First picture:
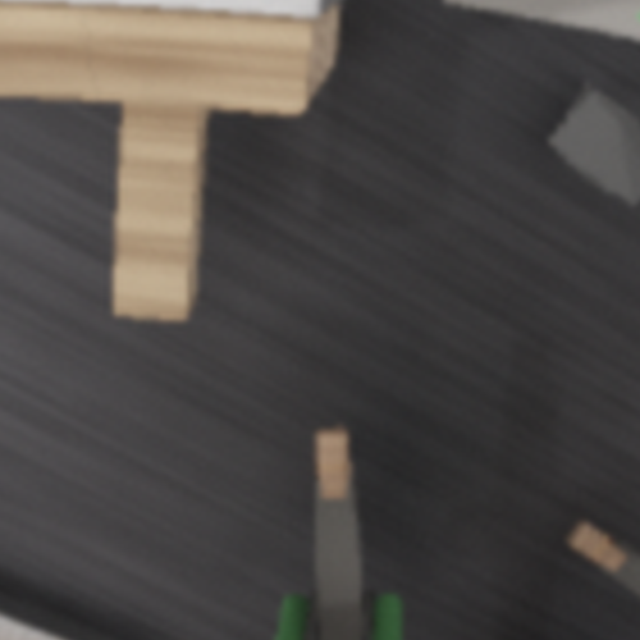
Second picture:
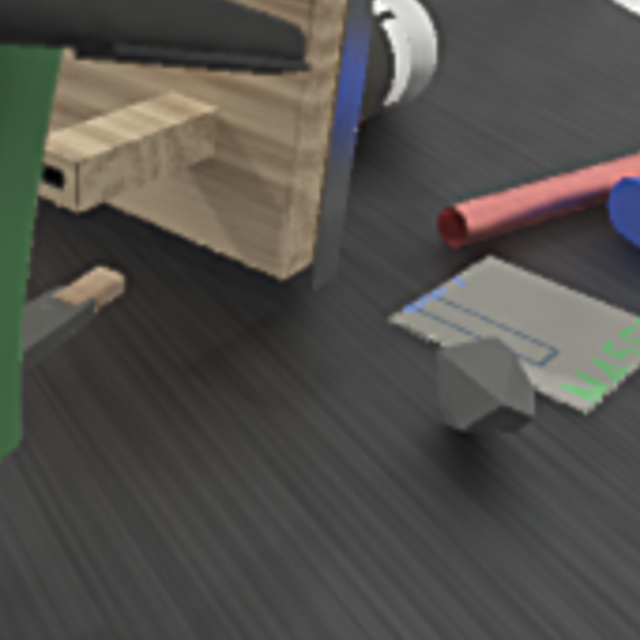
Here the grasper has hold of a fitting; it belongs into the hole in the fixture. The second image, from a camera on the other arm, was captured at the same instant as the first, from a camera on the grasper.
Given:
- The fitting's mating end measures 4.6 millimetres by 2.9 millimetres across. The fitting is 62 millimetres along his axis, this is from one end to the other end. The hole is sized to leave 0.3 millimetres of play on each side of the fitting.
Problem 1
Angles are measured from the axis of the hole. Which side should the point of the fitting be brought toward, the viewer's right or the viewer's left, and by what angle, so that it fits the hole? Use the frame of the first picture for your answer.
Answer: The viewer's right, 7°
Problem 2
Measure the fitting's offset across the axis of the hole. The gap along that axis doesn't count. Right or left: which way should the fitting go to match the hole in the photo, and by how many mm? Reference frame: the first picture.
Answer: Left, 27.8 mm
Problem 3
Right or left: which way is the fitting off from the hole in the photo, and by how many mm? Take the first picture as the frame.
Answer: Right, 27.8 mm
